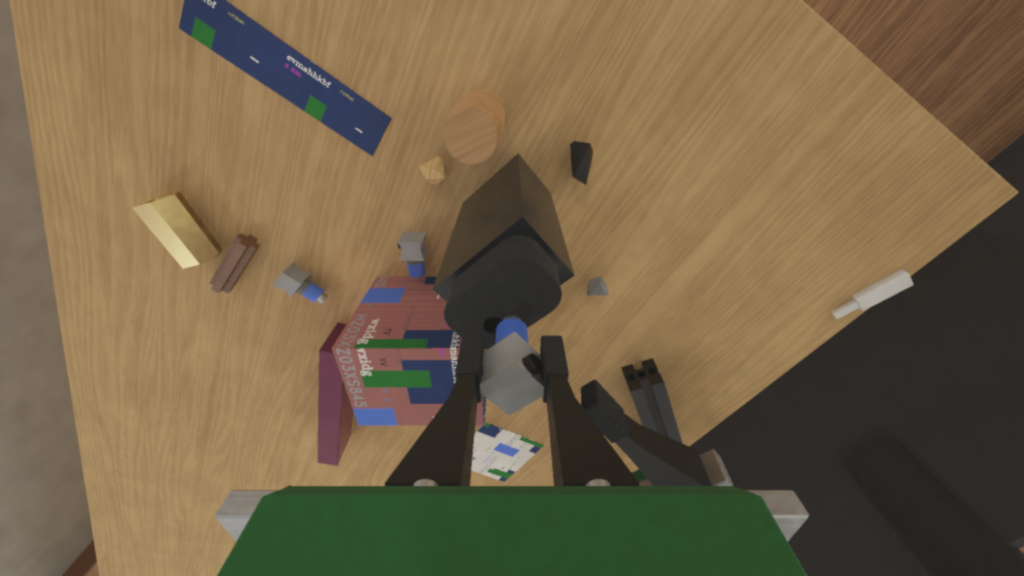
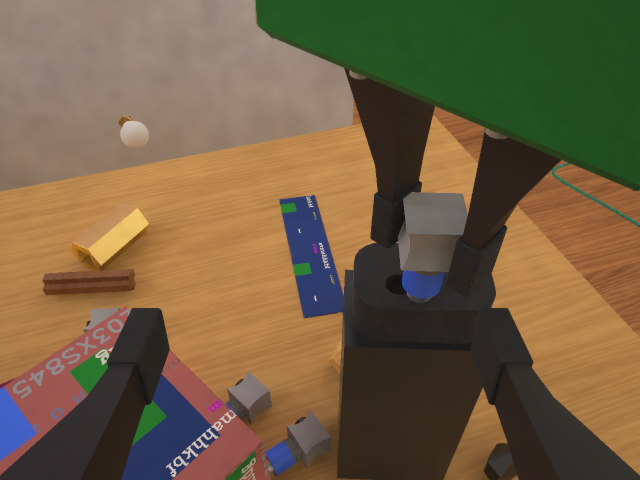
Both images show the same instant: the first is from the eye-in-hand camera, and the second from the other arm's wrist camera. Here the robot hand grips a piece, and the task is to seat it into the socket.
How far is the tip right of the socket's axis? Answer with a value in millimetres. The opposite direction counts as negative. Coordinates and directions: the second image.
+7

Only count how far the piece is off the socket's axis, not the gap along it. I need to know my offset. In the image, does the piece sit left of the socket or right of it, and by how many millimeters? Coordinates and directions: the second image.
Right of it, 7 mm

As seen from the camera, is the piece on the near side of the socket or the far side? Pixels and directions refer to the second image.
near

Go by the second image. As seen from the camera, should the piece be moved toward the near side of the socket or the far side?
far
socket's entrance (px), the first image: (493, 325)
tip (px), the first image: (512, 323)
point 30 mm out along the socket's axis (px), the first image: (490, 380)
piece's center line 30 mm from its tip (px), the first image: (512, 378)
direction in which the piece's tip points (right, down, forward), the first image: [0.00, -0.53, 0.85]
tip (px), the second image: (419, 293)
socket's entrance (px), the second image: (398, 284)
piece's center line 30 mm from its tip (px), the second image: (433, 226)
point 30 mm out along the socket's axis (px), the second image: (409, 217)
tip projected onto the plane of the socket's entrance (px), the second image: (419, 293)
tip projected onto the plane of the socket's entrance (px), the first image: (512, 323)

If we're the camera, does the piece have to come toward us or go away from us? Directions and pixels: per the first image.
away from us

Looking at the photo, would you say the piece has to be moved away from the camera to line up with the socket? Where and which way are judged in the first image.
Yes

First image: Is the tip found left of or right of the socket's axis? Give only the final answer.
right
